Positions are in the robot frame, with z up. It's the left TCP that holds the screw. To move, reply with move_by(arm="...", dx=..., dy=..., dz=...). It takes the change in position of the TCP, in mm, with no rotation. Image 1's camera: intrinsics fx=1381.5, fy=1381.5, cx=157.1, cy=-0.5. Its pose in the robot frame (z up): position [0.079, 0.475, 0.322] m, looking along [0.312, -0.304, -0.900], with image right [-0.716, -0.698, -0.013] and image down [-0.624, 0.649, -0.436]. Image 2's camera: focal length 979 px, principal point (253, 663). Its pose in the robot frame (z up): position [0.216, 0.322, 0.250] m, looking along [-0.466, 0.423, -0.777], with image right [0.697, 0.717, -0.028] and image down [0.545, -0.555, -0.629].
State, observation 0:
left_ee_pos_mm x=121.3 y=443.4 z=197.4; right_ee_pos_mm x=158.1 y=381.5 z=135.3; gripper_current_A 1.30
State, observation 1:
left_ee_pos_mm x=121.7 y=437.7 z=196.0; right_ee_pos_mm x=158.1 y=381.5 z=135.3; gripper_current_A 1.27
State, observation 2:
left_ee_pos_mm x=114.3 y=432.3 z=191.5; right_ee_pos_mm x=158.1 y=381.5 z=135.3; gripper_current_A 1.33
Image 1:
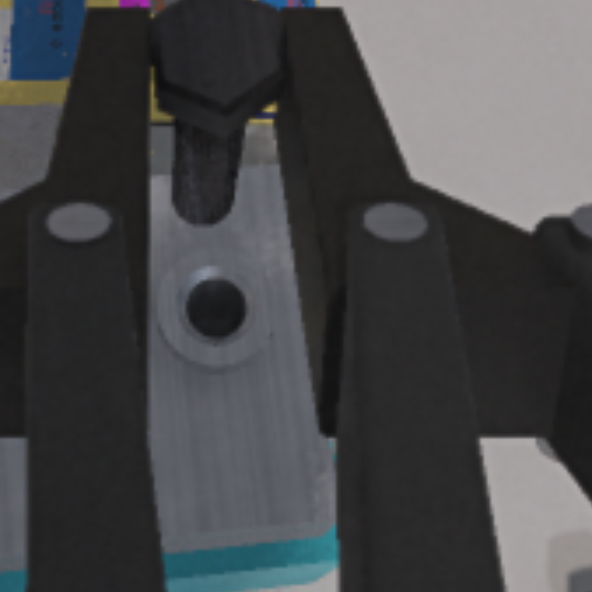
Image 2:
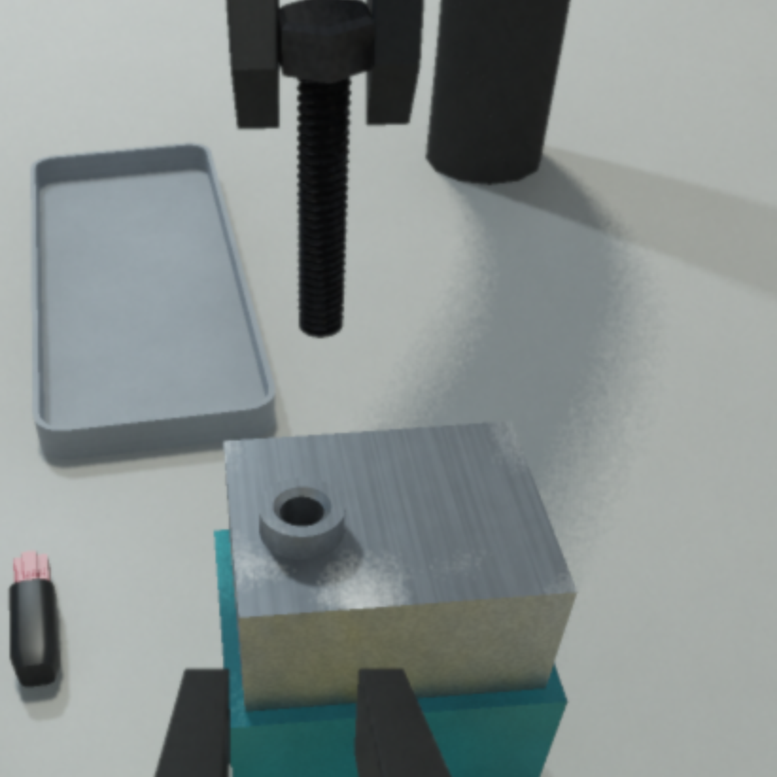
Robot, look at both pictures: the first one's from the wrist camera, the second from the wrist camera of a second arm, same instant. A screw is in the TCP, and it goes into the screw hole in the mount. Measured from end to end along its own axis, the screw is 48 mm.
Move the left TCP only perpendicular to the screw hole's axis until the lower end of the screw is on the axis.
move_by(arm="left", dx=-4.2, dy=0.3, dz=0.0)

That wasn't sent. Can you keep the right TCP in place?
move_by(arm="right", dx=0.0, dy=0.0, dz=0.0)
